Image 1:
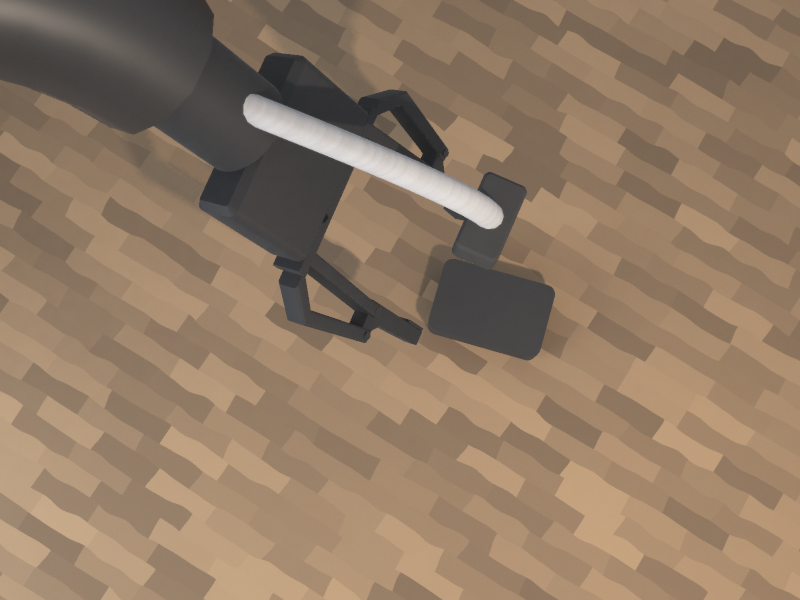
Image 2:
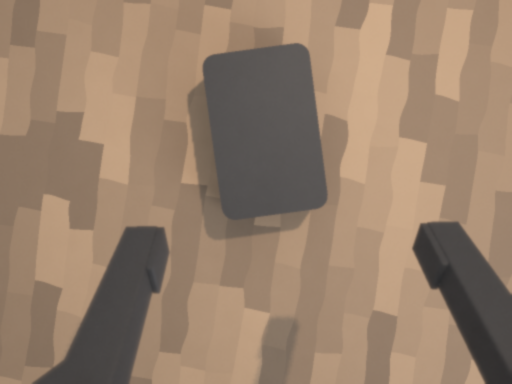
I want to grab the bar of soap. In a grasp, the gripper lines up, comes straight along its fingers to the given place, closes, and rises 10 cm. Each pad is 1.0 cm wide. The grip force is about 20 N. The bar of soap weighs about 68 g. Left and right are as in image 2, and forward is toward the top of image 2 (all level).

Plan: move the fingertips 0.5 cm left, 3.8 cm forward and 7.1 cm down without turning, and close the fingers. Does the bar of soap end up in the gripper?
Yes.

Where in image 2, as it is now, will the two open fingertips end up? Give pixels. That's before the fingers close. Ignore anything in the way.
[190, 134] and [341, 131]

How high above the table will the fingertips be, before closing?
1.9 cm
